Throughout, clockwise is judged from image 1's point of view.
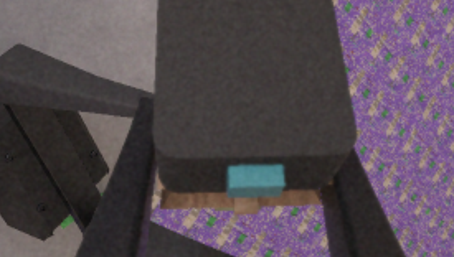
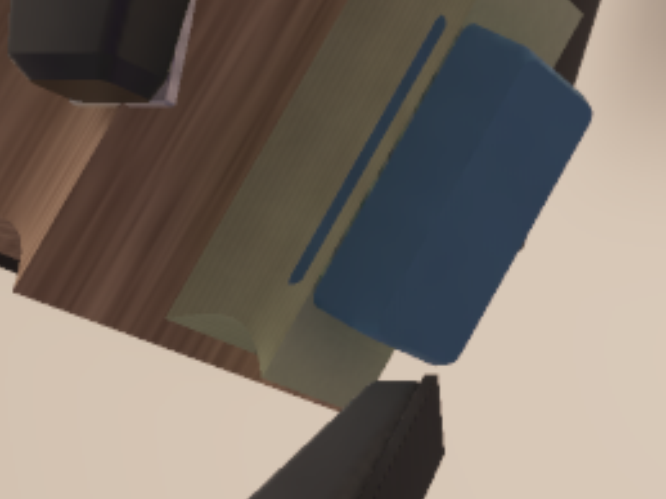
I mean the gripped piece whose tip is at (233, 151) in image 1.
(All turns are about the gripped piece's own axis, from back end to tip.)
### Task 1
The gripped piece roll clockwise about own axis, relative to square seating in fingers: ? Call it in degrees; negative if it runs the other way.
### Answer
-4
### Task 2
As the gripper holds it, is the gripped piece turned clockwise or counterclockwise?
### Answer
counterclockwise
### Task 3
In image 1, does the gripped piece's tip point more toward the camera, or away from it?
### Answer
away
